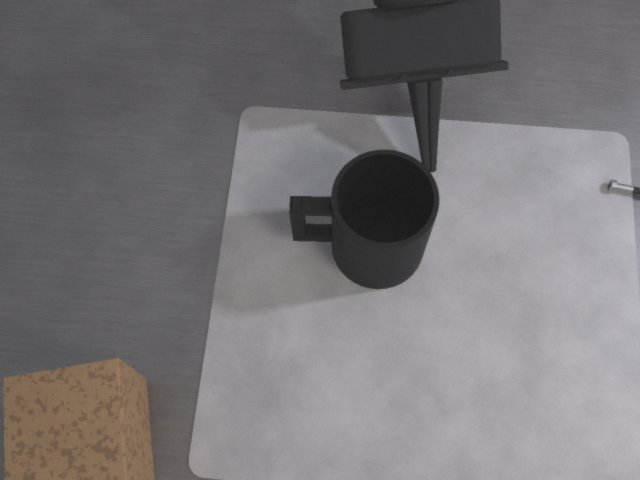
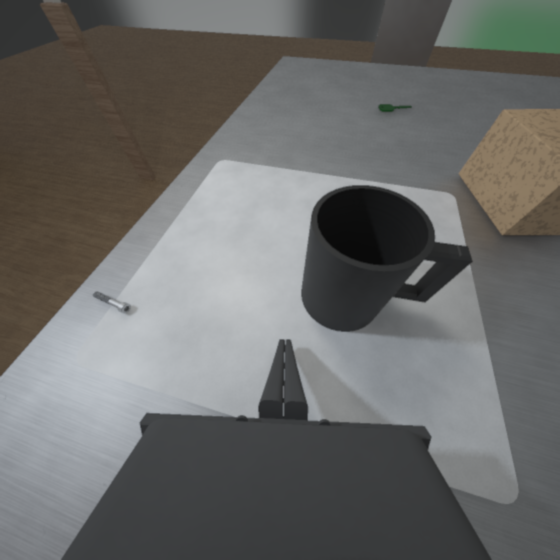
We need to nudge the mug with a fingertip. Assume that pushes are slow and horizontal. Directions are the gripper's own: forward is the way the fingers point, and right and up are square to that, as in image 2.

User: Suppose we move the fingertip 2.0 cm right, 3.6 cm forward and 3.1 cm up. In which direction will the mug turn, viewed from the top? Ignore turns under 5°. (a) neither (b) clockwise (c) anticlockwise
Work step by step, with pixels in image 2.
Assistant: The push goes from (285, 342) to (310, 288).
In image 2, it goes mostly up.
The center of mass is at (358, 271). Projected to the push's height, it's at (350, 288).
The push's line passes left of the center of mass.
Pushing up, left of the center of mass, turns it clockwise.
Answer: b
